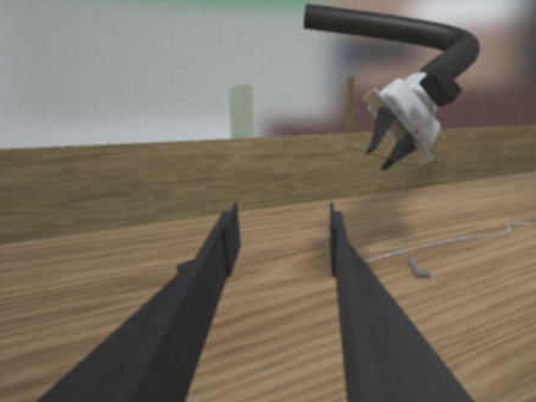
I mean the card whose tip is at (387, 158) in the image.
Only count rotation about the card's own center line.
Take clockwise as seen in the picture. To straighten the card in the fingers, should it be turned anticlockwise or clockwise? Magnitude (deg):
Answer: 32 degrees clockwise
